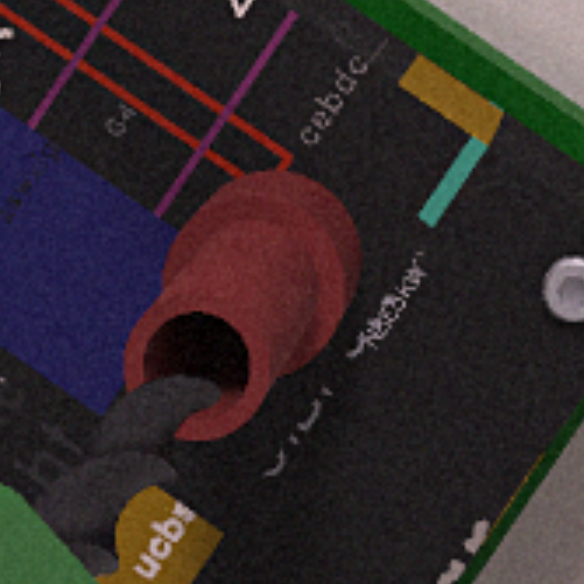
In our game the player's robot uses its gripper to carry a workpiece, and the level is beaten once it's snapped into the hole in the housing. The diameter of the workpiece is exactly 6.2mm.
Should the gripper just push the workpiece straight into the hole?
Yes. It's lined up and straight, so push it straight in.
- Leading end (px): [176, 395]
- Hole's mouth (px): [196, 366]
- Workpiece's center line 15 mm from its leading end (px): [125, 467]
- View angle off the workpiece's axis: 20 degrees
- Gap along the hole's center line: 6 mm
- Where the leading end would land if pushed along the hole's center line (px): [195, 369]
